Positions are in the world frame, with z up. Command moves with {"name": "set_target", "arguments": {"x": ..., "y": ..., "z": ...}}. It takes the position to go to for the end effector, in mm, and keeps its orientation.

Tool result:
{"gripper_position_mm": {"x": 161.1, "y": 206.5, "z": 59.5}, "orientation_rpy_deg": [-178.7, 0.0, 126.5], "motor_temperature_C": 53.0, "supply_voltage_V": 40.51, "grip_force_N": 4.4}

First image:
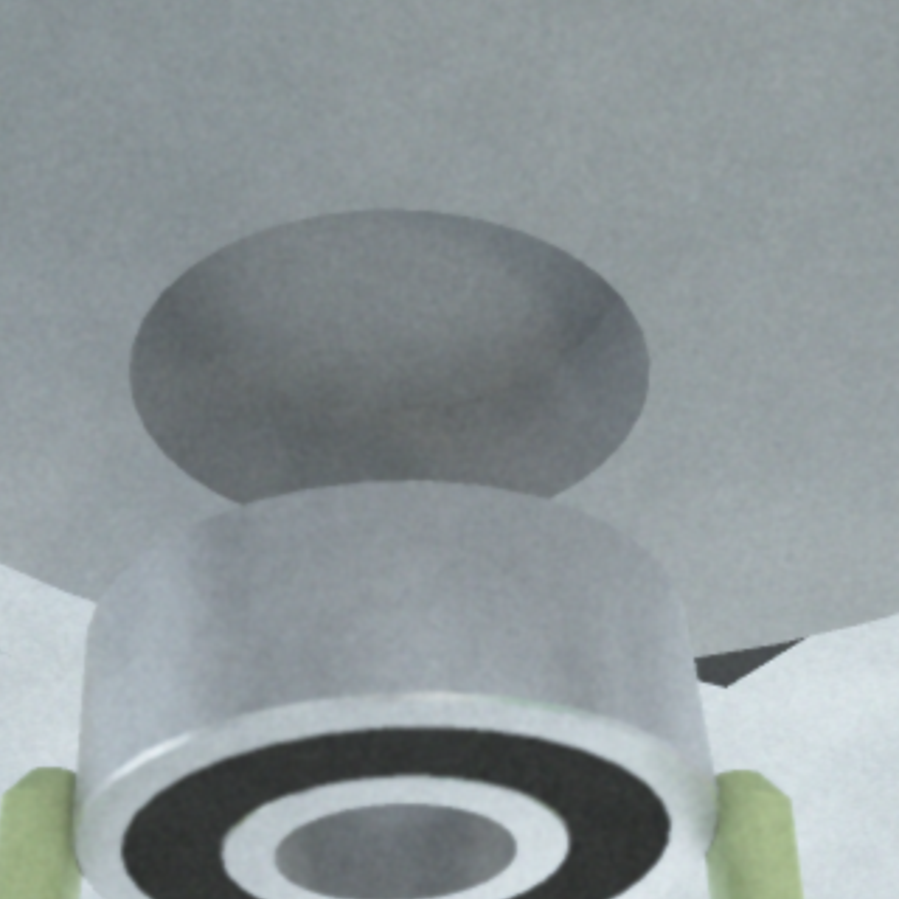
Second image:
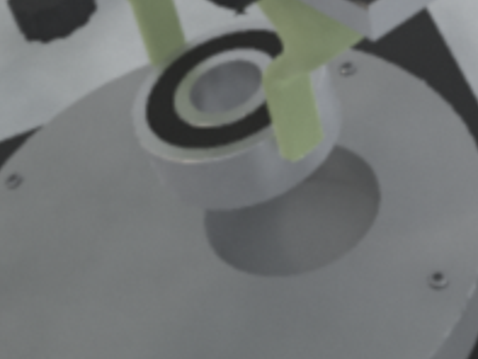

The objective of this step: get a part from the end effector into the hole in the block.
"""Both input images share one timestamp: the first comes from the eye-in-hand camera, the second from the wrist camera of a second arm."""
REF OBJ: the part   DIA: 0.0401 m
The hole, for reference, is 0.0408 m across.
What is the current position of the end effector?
{"x": 161.1, "y": 206.5, "z": 59.5}

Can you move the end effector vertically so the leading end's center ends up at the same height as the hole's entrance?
{"name": "set_target", "arguments": {"x": 161.1, "y": 206.5, "z": 33.1}}
